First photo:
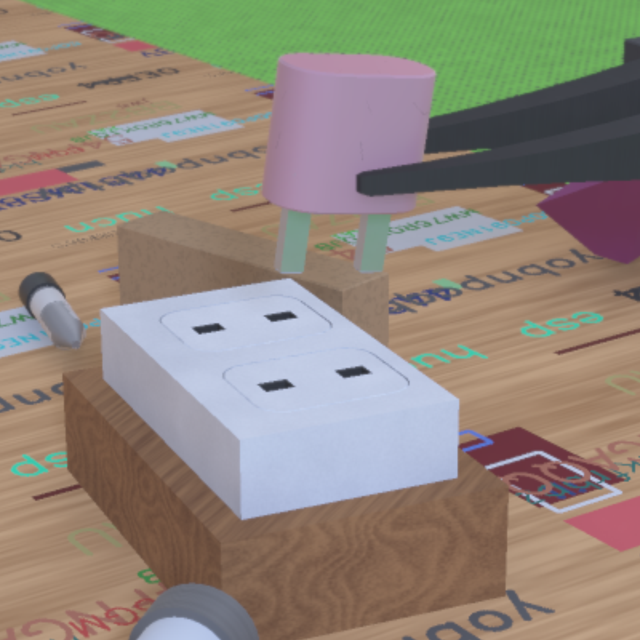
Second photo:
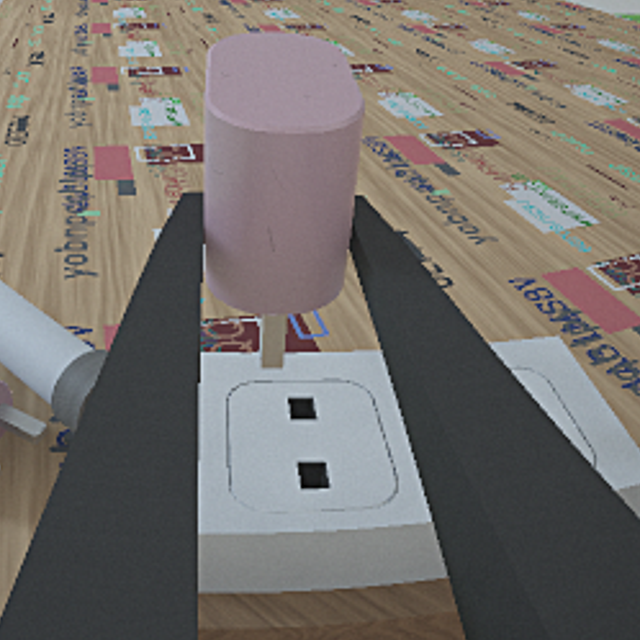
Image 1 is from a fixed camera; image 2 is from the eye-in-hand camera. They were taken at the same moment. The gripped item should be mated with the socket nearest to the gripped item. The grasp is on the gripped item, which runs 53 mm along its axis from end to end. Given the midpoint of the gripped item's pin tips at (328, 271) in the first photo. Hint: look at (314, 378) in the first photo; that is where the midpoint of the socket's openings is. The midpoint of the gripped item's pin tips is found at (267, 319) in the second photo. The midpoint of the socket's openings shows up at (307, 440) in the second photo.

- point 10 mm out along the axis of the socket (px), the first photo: (314, 342)
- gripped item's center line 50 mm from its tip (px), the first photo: (355, 74)
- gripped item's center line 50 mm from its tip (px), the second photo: (280, 87)
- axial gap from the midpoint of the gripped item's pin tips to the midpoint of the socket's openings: 33 mm
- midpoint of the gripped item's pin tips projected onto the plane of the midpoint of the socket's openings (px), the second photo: (260, 438)
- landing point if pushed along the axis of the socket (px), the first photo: (328, 392)
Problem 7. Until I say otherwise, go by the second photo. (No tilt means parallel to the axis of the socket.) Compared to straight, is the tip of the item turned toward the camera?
No
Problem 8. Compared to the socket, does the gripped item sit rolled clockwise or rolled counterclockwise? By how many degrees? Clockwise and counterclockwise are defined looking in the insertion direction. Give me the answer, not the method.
0°
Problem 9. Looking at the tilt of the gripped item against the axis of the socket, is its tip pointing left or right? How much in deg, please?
0°
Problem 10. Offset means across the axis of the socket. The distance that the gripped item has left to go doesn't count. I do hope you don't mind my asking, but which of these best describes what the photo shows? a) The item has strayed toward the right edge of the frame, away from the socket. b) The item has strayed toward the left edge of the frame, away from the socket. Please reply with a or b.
b
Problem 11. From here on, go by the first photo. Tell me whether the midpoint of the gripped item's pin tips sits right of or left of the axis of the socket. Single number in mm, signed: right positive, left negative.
3
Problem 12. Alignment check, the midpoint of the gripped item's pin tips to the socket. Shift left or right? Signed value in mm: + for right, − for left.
-3
